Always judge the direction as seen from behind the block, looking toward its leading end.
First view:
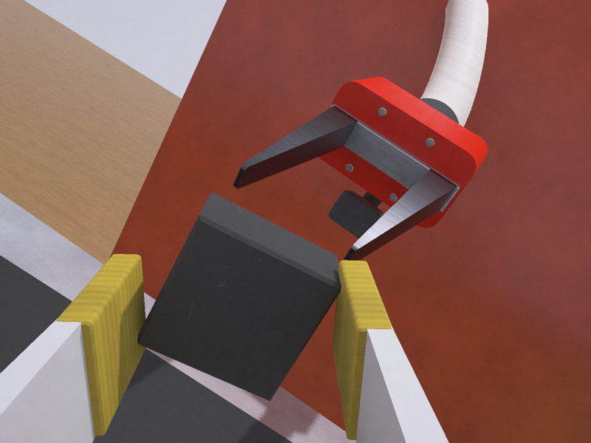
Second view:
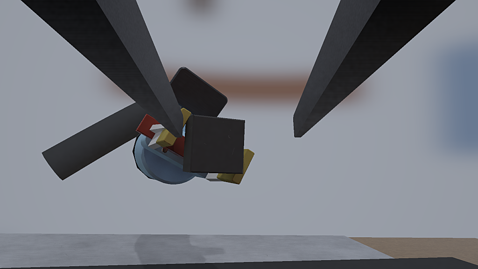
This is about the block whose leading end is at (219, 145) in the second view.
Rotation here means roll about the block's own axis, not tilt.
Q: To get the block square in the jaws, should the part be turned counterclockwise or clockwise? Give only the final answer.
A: Counterclockwise
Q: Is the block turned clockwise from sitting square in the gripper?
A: Yes
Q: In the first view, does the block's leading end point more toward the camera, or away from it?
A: Away
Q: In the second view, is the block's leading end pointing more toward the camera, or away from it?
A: Toward
